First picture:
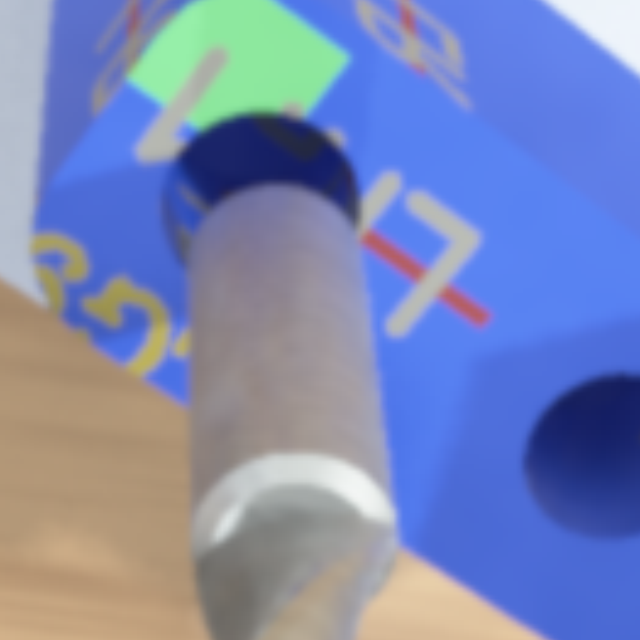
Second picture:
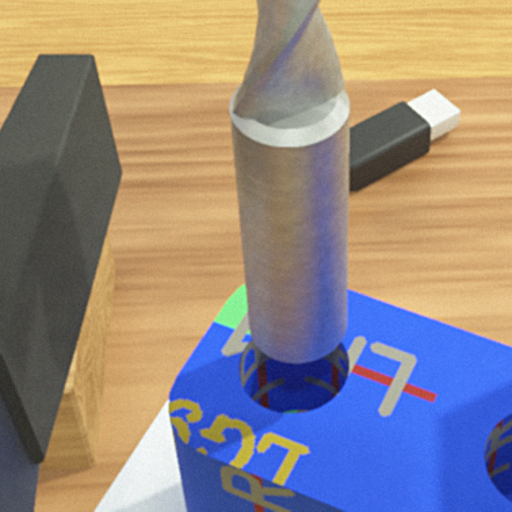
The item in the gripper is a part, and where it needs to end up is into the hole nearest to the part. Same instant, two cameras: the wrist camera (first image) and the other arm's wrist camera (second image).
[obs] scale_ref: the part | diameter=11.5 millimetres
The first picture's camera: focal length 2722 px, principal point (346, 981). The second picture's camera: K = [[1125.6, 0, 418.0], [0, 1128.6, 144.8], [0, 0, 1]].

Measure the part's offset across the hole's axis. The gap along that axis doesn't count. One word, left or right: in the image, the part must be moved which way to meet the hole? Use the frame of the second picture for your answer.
left
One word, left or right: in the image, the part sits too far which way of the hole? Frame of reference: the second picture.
right
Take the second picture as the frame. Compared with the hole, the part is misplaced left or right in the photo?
Right
